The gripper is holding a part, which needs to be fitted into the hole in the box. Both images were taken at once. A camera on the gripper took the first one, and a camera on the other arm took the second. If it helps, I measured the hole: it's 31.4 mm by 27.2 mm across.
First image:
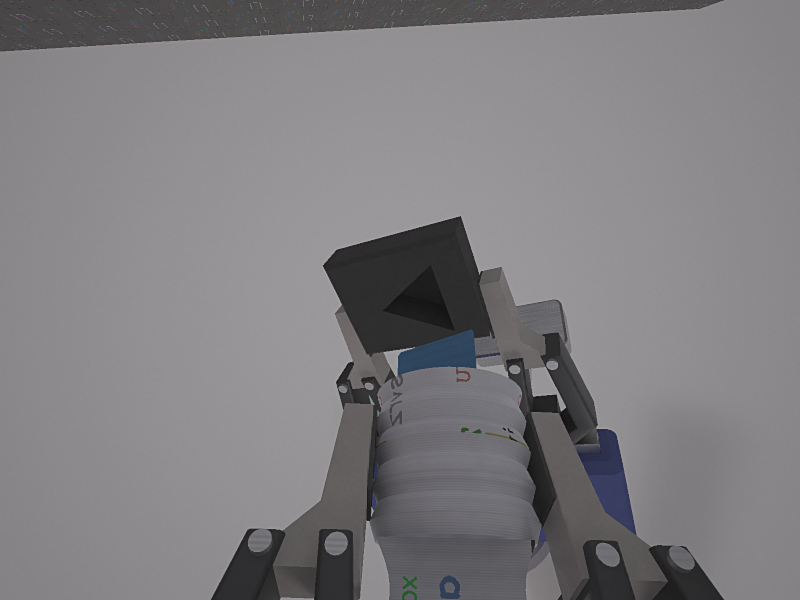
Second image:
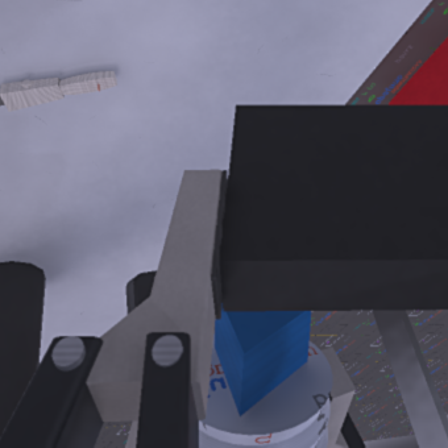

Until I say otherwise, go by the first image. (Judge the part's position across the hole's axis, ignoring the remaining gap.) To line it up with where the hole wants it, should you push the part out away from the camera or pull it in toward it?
Push out
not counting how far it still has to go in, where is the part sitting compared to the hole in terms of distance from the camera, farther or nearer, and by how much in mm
nearer, 8.2 mm
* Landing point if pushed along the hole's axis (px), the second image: [255, 231]
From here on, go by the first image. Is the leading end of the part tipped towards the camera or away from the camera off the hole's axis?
Towards
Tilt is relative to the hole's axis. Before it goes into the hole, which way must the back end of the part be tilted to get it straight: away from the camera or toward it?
The back end must be tilted 19° toward the camera.
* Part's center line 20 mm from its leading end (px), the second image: [253, 385]
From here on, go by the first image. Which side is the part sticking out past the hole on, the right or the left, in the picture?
right
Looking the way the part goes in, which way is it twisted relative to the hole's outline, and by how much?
Clockwise, 19°
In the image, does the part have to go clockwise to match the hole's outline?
No.
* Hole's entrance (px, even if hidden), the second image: [323, 229]
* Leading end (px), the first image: [446, 351]
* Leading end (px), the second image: [257, 317]
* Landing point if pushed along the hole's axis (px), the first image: [460, 297]
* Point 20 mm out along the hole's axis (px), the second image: [319, 282]
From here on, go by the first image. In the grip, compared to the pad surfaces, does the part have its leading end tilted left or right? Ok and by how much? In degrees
0°
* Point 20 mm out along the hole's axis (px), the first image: [410, 332]
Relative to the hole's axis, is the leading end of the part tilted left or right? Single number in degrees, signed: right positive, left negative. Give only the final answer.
-16
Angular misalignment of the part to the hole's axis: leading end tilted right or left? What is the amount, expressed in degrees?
16° left
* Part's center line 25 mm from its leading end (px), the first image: [449, 427]
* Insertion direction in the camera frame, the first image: [0.25, -0.52, 0.81]
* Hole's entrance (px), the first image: [422, 303]
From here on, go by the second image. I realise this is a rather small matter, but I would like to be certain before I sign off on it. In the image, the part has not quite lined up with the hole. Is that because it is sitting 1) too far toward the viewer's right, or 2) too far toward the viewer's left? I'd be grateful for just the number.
2
